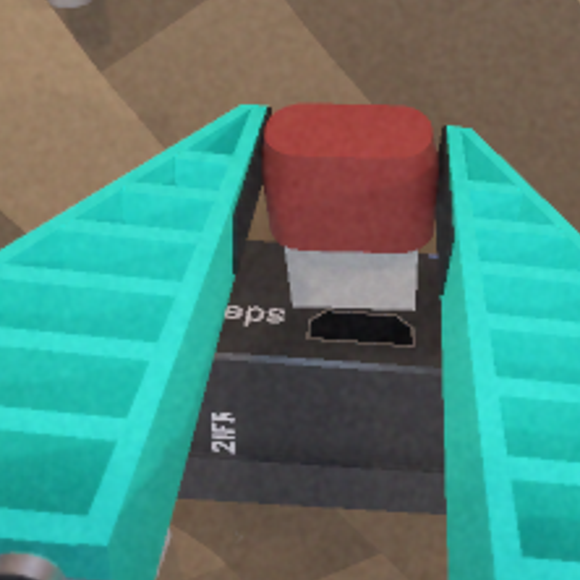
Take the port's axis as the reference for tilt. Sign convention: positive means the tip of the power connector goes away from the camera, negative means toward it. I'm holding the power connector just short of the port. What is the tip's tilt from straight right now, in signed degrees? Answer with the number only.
14.0
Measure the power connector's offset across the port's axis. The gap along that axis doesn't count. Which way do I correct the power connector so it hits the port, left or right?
right
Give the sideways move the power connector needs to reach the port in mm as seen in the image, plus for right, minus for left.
+2.0 mm
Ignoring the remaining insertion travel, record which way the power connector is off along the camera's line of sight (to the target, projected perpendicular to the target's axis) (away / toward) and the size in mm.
Toward, 17.3 mm
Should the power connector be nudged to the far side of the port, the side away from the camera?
Yes
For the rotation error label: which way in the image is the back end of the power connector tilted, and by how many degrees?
Left, 5.2°
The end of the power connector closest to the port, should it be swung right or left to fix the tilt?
It should be swung left.
